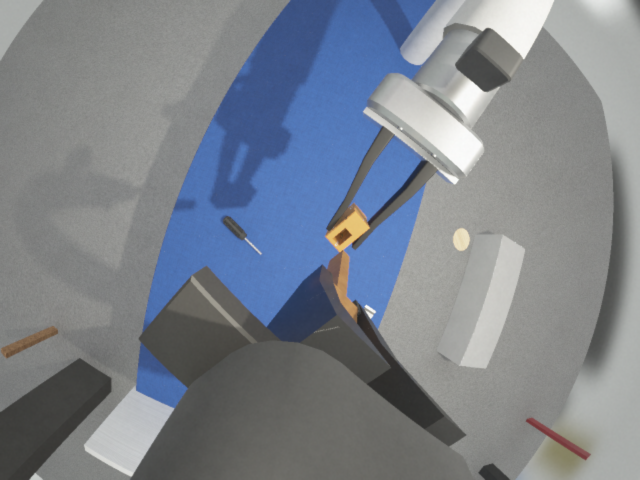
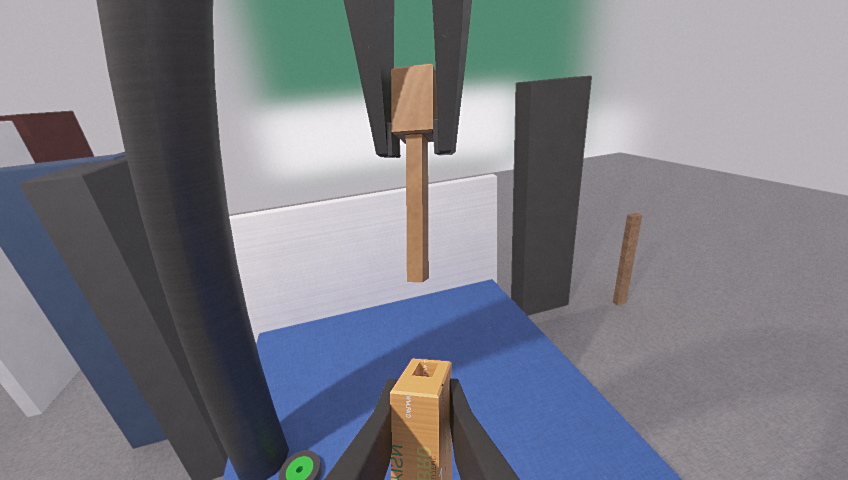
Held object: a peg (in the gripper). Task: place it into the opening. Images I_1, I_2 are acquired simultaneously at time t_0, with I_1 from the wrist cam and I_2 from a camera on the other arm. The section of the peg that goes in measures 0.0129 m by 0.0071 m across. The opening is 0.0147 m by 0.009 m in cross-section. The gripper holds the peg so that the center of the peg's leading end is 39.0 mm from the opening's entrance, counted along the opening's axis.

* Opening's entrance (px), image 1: [342, 236]
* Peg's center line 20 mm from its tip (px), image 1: [337, 269]
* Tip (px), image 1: [339, 258]
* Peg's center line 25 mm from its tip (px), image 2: [417, 225]
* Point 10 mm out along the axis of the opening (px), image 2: [425, 346]
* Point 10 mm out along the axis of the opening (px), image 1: [341, 240]
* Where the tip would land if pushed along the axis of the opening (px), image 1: [341, 243]

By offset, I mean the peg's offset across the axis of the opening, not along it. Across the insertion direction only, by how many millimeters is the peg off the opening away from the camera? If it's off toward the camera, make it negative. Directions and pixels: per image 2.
+5.0 mm
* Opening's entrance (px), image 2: [425, 369]
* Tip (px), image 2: [418, 280]
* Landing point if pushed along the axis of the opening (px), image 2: [419, 364]
